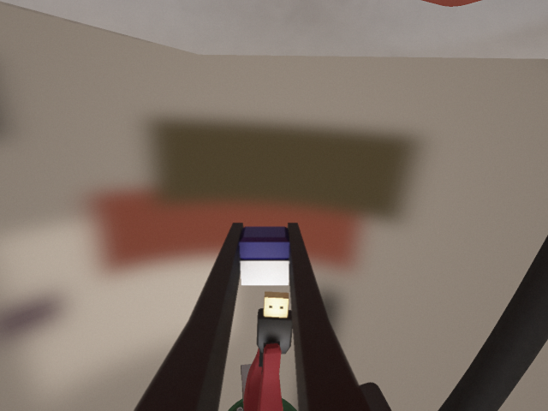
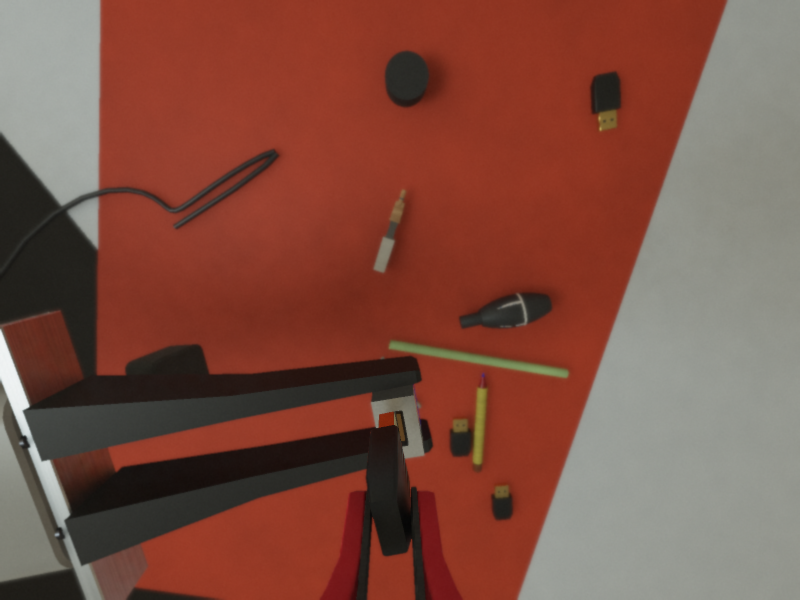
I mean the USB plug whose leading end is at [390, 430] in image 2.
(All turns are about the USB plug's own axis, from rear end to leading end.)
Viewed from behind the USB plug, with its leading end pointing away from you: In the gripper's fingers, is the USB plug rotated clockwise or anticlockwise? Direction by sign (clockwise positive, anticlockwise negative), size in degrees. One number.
-12

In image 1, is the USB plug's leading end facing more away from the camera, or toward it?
toward
